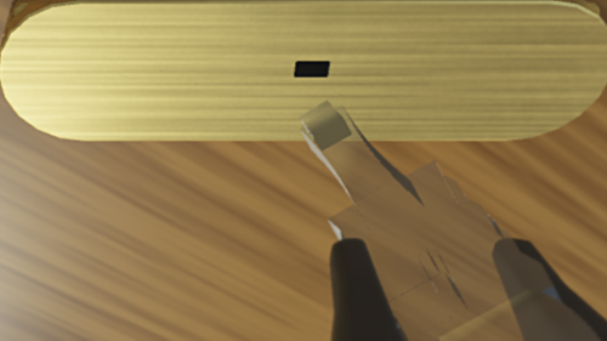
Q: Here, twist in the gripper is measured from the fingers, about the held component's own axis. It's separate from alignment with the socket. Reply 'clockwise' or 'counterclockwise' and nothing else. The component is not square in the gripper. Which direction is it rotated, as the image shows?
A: counterclockwise
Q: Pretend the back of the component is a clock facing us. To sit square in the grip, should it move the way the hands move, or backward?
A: It should move the way the hands move, 30°.
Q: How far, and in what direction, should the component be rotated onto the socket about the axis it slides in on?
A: 29 degrees clockwise
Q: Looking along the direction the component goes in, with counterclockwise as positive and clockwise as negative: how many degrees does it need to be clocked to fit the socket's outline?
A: -29°
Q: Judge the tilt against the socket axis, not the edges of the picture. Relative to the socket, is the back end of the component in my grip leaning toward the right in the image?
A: Yes
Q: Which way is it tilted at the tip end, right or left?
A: left
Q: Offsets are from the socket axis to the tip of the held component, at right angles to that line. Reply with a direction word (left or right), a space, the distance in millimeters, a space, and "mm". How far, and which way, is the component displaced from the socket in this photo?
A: left 1.4 mm
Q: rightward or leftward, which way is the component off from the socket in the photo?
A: leftward
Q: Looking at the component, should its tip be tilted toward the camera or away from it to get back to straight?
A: toward
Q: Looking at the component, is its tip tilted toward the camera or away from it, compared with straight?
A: away
